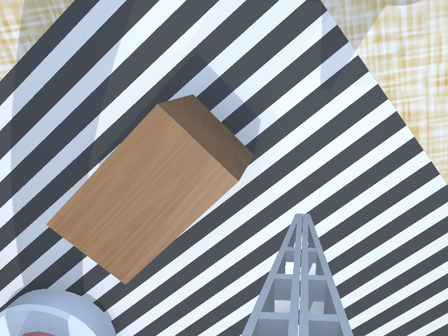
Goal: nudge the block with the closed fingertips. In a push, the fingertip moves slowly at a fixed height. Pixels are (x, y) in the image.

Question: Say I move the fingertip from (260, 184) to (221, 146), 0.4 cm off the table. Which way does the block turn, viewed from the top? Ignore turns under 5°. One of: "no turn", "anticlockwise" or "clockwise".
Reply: anticlockwise
